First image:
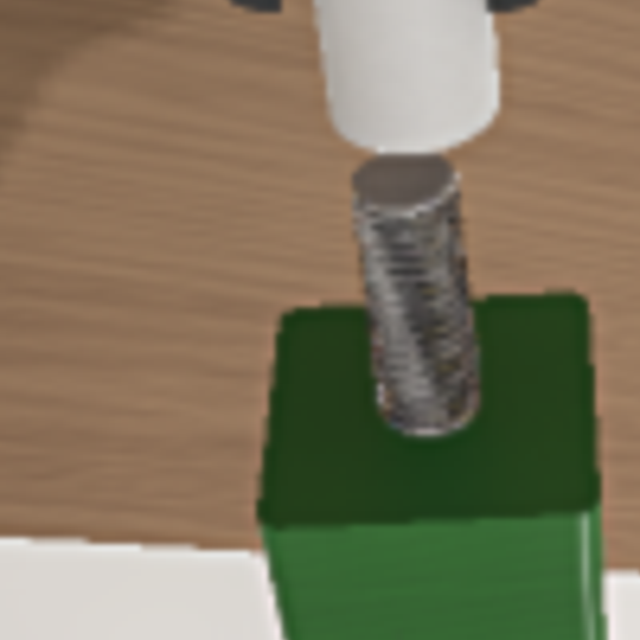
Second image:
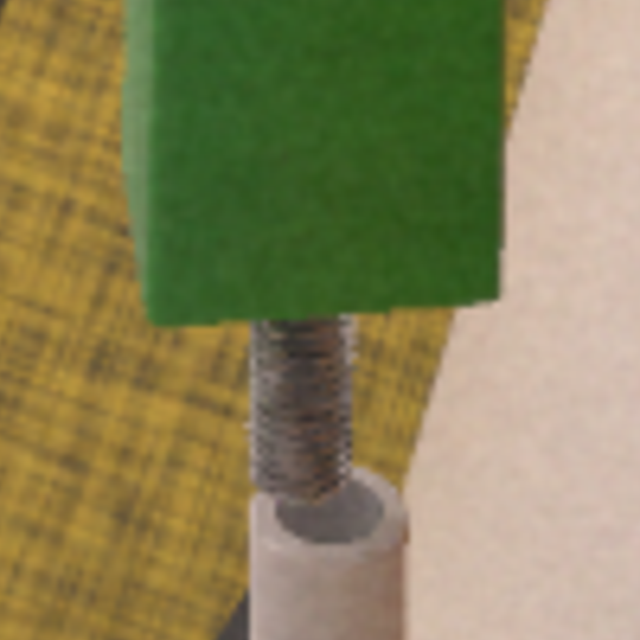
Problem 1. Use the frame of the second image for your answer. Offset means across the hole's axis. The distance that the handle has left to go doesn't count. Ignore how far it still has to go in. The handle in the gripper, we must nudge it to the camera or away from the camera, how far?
Away from the camera, 2 mm.
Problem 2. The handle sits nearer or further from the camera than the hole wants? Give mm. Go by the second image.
Nearer, 2 mm.
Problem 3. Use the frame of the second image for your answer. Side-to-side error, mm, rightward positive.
-2 mm
